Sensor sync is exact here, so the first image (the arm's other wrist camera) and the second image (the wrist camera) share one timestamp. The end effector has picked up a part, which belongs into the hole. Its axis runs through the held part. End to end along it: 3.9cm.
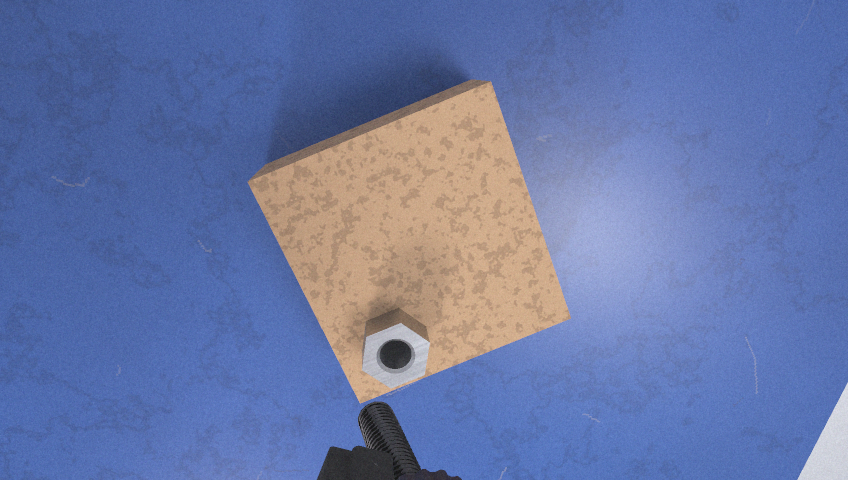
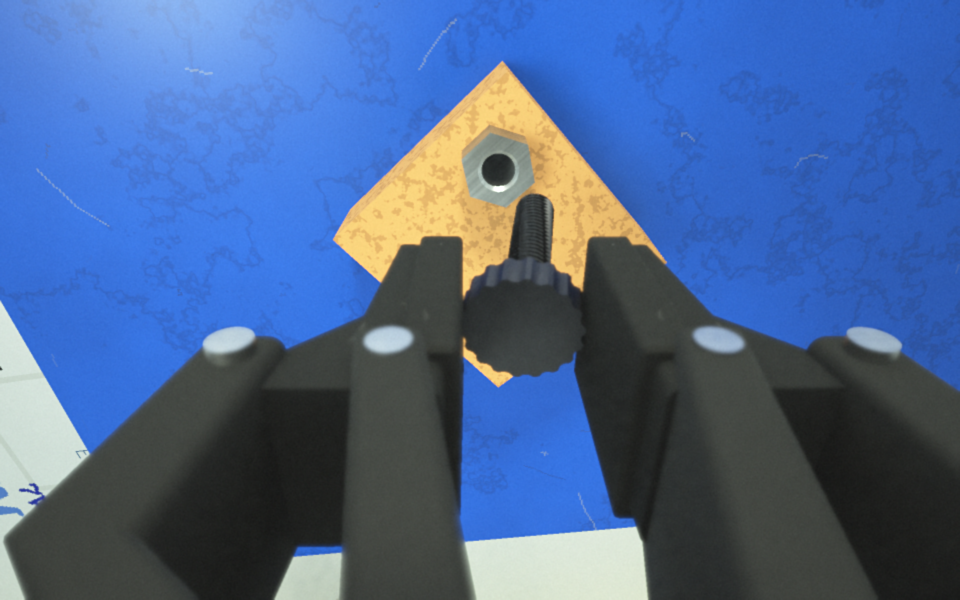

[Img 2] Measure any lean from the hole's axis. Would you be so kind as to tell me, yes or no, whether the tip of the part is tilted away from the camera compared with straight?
No
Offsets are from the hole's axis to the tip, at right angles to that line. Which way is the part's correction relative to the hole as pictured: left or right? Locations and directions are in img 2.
Left
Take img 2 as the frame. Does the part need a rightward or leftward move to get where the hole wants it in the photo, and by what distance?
Leftward, 6 mm
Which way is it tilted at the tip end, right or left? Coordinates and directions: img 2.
right
